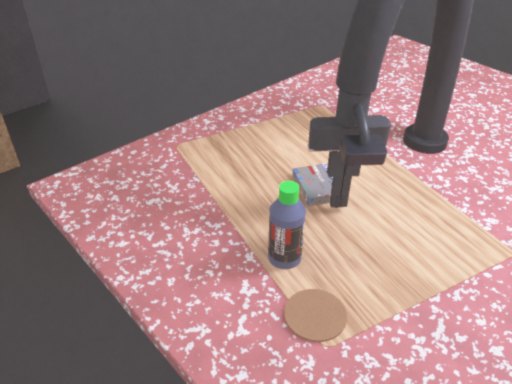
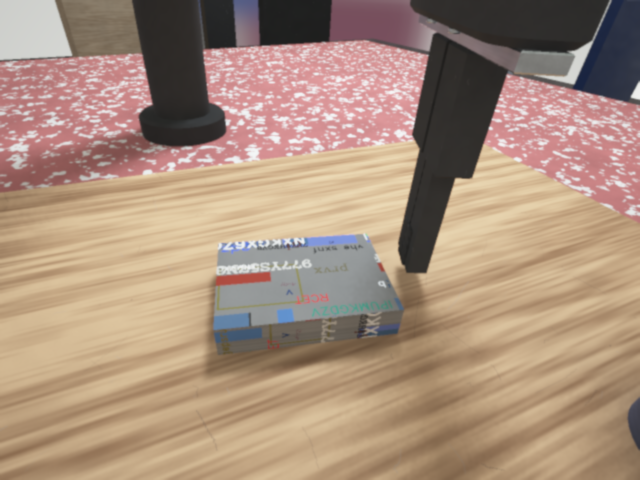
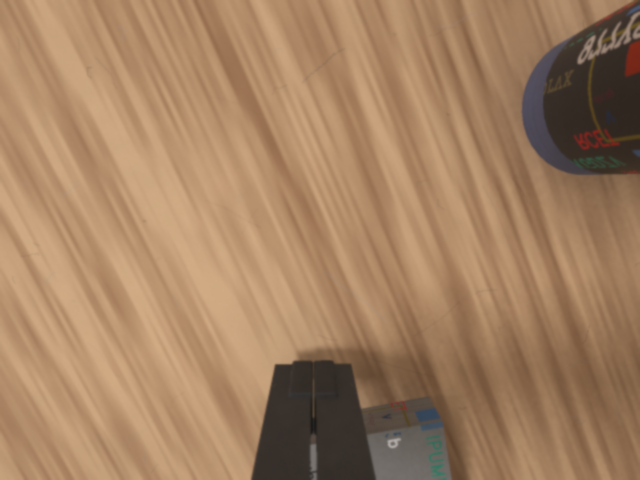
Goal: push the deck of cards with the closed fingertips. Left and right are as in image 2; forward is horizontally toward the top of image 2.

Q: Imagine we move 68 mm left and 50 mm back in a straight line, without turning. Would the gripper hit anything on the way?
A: Yes
